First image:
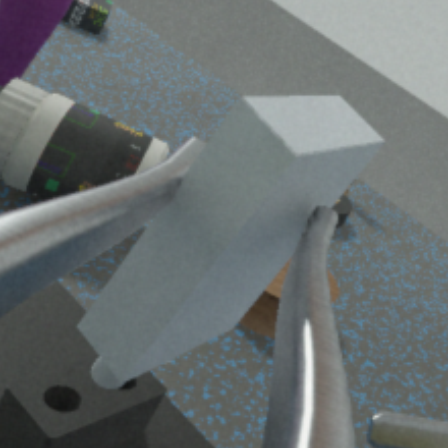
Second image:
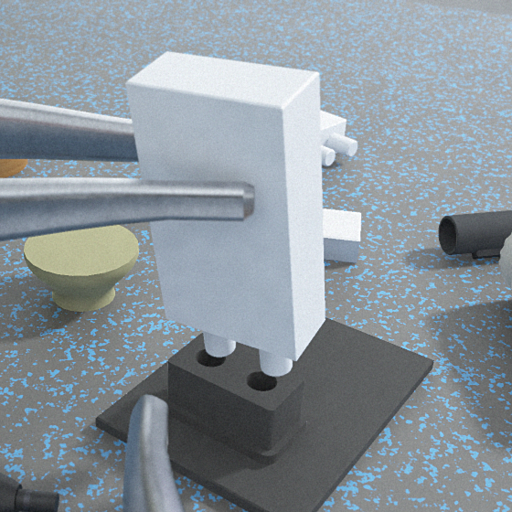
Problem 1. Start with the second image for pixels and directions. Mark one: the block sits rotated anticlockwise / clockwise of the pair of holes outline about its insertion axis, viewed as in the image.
anticlockwise

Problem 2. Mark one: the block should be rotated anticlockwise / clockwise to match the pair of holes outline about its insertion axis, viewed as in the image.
clockwise

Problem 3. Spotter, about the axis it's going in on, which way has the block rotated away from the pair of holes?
Counterclockwise

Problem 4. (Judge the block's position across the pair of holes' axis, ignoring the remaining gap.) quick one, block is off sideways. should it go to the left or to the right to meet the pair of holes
to the left

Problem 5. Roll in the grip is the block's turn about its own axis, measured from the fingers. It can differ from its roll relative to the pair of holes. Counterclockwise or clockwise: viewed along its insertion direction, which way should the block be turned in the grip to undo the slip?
It should be turned counterclockwise in the grip.

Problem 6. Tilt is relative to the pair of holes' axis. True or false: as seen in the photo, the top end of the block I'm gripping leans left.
True

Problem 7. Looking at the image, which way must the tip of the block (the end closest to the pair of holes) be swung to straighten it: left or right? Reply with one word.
left

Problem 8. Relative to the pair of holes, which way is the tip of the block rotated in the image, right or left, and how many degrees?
Right, 7 degrees

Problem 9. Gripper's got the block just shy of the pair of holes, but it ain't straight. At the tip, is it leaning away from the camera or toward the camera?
Away

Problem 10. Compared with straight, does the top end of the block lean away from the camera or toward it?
toward

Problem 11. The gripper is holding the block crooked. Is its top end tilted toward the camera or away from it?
toward

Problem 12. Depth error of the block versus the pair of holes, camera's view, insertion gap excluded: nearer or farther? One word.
nearer

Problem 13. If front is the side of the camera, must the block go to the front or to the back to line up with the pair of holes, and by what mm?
To the back, 6 mm.
